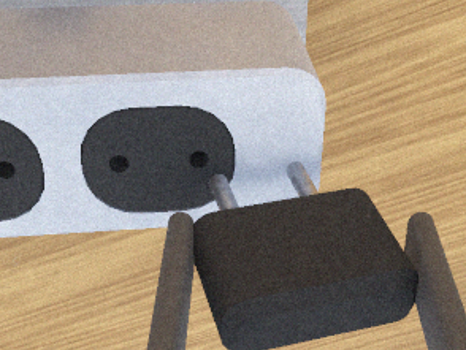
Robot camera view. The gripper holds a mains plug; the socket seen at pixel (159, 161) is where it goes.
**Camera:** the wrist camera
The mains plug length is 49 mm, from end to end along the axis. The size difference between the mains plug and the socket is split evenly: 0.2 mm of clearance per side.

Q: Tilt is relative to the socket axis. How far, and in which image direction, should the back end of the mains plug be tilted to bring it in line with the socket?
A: 9° to the left

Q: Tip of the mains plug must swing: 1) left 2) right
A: 2

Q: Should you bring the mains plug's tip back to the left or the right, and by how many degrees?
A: The right, 9°

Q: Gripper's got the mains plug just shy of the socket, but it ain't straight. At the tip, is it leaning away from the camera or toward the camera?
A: Toward

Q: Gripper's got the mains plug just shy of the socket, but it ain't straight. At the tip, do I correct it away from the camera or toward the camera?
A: Away

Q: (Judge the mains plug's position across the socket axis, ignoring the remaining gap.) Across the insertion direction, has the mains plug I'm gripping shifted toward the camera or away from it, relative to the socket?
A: It has shifted away from the camera.

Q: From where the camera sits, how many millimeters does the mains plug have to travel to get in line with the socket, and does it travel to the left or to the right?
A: 22 mm, to the left

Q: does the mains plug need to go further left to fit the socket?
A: yes
